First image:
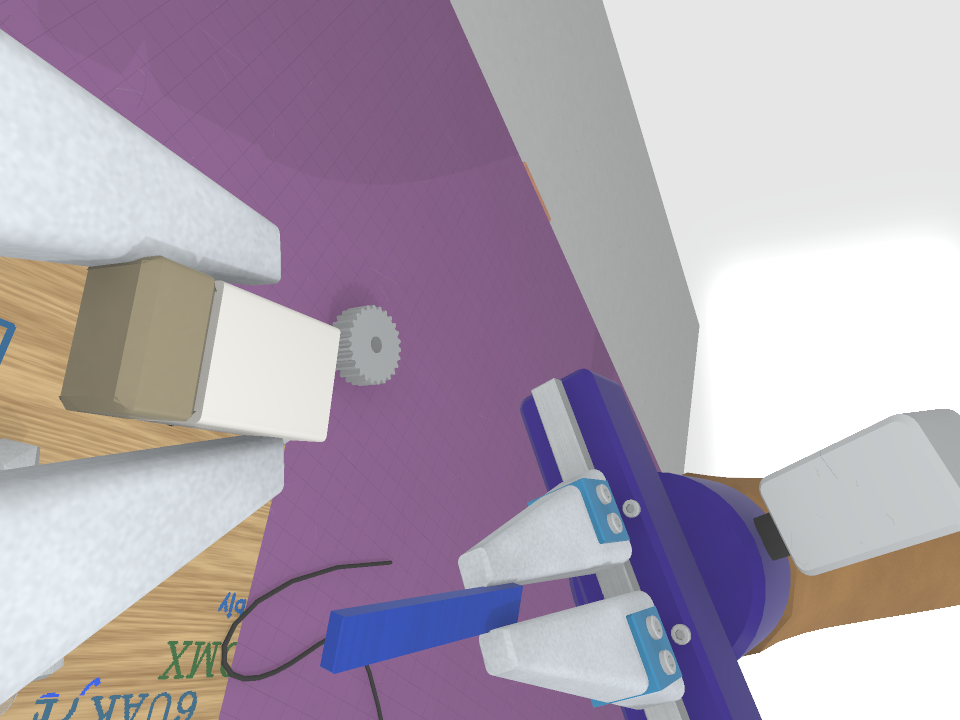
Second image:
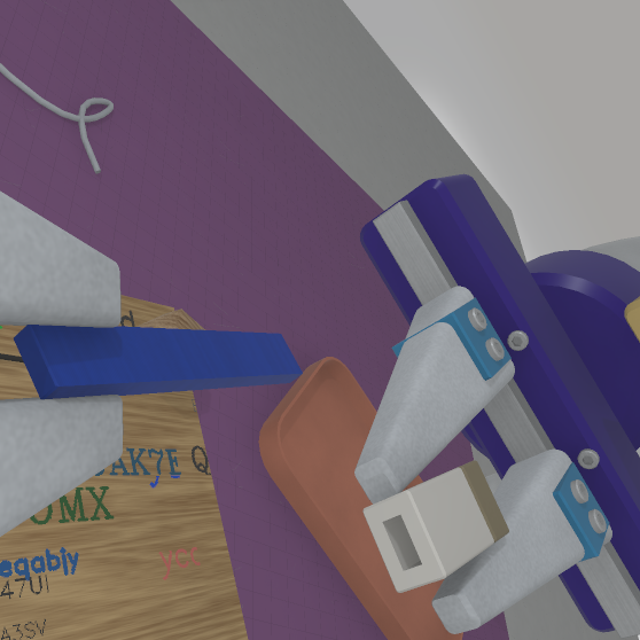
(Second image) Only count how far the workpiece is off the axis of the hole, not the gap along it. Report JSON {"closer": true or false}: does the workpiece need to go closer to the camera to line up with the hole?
{"closer": true}
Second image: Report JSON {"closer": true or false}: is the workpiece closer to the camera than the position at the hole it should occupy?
{"closer": false}
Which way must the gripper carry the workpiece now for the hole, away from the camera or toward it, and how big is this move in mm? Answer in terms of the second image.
Toward the camera, 3.3 mm.
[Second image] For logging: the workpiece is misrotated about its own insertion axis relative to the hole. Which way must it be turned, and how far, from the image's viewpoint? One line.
clockwise 6.3 degrees
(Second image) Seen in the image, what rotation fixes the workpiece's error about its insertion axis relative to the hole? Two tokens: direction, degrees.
clockwise 6.3
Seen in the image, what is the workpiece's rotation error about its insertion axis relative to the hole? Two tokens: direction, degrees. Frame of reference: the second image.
anticlockwise 6.3
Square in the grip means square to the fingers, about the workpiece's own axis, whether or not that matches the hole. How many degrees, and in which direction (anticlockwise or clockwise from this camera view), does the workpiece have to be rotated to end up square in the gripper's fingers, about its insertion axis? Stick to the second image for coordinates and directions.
31.7°, clockwise
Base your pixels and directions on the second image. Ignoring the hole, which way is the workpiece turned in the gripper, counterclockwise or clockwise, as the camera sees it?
It's turned counterclockwise in the gripper.
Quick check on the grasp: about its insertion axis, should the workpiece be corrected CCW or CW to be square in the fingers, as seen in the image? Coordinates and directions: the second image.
CW
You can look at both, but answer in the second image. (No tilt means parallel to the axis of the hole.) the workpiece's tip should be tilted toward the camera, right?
yes
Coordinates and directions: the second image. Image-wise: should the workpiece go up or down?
Down
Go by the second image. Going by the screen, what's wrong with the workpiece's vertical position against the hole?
It's high
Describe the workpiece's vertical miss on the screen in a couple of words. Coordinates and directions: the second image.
Too far up
